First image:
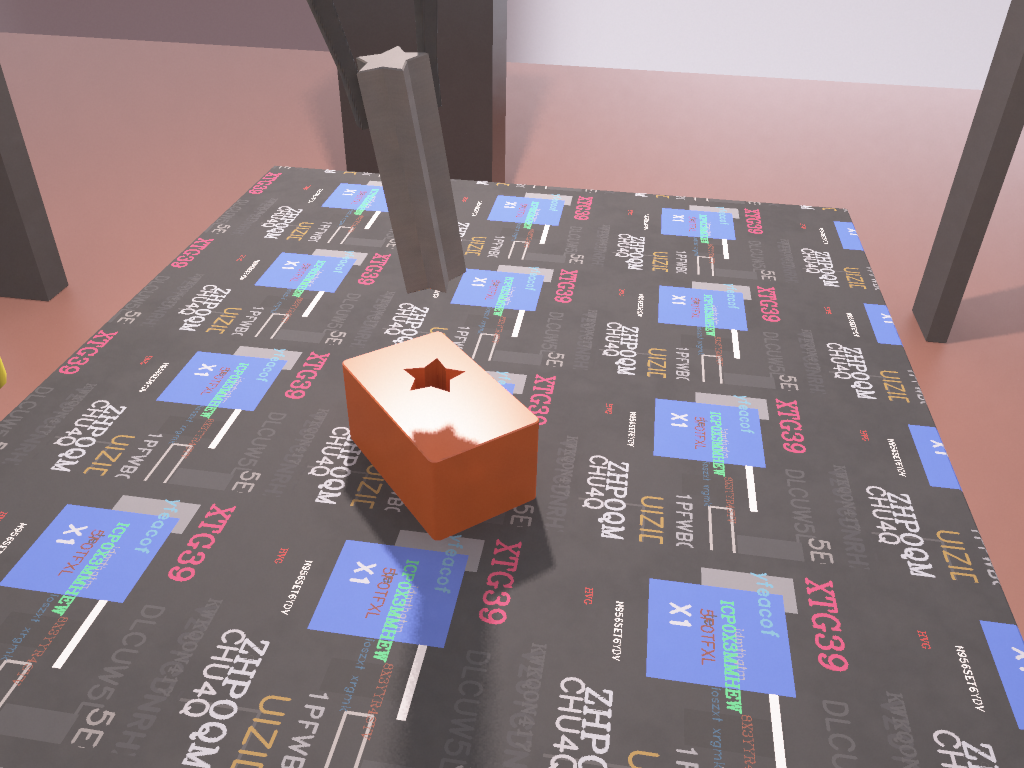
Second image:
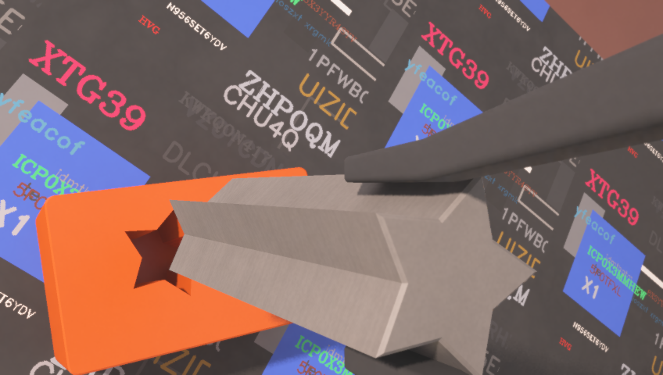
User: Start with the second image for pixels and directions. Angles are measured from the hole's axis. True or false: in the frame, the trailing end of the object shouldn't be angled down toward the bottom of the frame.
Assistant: True
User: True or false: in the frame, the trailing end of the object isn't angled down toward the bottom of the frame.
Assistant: False
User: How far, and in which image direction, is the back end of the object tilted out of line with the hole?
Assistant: 2° to the right
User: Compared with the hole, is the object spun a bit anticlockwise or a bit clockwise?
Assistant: clockwise
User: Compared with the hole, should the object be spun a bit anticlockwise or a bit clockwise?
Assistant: anticlockwise
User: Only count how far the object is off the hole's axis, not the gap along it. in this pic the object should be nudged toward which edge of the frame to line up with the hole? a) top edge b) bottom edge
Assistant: b
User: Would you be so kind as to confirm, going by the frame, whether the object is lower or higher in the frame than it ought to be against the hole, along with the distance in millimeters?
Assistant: Higher, 2 mm
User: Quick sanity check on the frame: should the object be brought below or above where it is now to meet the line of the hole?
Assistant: Below
